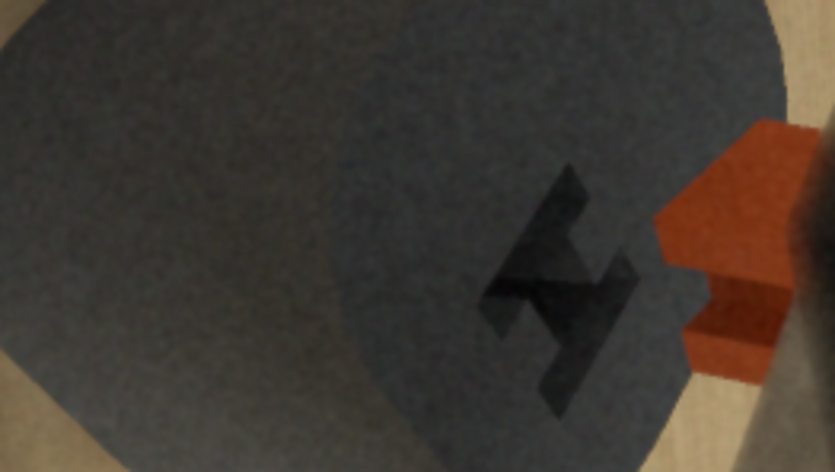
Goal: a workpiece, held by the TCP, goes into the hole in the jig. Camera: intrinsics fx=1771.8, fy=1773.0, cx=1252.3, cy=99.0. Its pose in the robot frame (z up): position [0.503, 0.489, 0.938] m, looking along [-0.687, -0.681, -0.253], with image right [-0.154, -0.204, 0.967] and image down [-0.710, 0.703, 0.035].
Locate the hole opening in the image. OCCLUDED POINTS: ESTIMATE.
(563, 291)
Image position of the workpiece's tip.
(727, 243)
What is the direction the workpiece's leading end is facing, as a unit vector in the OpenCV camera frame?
[-0.95, -0.14, 0.29]
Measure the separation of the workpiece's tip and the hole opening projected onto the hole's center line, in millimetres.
9 mm
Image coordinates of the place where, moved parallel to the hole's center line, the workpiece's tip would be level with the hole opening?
(578, 234)
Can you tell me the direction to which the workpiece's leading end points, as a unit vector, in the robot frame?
[0.04, -0.10, -0.99]
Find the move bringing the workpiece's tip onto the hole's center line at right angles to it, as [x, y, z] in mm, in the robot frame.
[-1.4, 3.0, 0.0]
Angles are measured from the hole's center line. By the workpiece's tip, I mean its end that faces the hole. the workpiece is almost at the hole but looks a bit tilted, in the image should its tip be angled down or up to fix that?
its tip should be angled down.
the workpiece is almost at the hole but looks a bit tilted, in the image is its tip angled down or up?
its tip is angled up.
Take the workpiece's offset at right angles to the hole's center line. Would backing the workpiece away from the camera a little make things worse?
Yes
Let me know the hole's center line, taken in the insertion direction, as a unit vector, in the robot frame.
[0.00, 0.00, -1.00]
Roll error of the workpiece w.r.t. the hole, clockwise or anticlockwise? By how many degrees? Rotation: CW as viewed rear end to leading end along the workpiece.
clockwise, 15 deg
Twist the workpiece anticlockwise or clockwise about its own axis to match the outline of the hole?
anticlockwise
